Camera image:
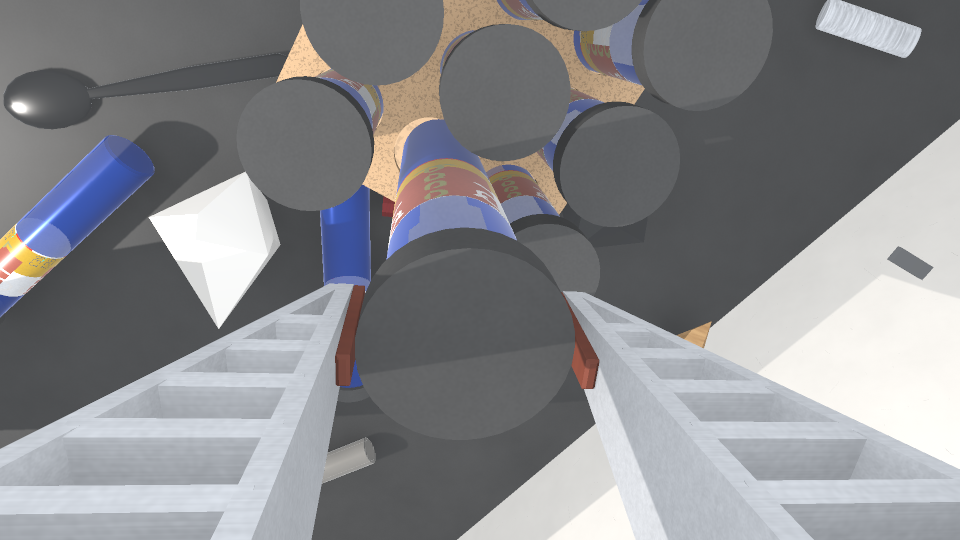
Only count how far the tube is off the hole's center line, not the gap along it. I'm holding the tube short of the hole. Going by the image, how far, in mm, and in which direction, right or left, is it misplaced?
3.2 mm, right

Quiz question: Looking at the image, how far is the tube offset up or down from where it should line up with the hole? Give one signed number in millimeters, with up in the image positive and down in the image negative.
+1.2 mm
